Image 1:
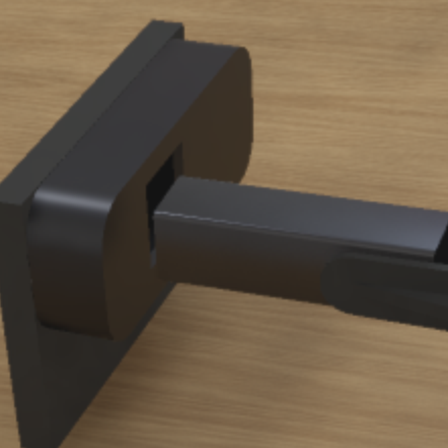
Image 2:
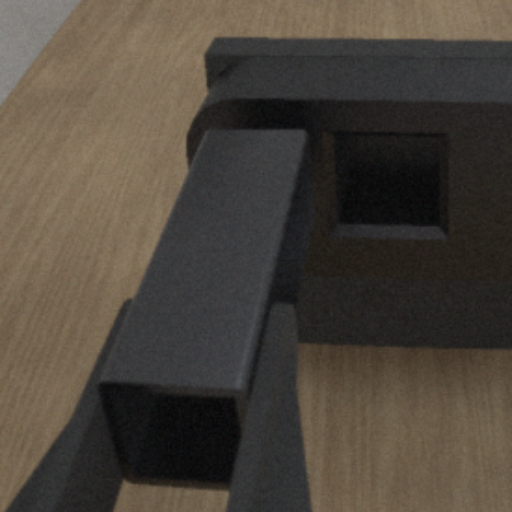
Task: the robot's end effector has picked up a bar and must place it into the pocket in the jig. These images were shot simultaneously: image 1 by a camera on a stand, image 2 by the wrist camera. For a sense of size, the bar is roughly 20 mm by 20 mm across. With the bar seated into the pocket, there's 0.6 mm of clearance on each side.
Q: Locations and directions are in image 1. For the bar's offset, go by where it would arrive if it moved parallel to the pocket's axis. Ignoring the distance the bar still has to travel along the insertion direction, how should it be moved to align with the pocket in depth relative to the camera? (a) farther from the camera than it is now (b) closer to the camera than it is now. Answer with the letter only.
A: a
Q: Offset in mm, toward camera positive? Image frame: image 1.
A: 24.0 mm
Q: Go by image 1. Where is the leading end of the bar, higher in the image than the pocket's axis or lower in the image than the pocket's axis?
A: Lower
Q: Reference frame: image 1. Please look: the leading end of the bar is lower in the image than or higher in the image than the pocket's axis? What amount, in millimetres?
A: Lower, 5.7 mm
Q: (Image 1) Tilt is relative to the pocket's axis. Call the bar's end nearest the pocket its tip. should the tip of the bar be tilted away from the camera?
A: yes
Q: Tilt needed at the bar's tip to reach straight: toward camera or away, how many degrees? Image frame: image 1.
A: Away, 2°
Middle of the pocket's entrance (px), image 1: [166, 204]
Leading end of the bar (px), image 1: [169, 227]
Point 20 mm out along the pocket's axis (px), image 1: [236, 215]
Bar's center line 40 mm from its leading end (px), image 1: [321, 249]
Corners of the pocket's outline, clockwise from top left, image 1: [179, 151], [183, 219], [153, 258], [148, 189]
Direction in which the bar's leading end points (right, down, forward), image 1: [-0.92, -0.19, 0.33]
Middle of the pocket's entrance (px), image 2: [386, 186]
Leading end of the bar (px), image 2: [260, 175]
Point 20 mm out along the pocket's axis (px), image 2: [378, 241]
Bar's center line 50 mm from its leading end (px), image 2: [209, 343]
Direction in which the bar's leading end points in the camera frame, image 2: [0.02, -0.43, 0.90]
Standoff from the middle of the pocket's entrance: 10.9 mm
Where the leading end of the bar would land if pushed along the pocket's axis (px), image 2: [270, 148]
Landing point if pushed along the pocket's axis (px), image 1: [130, 221]
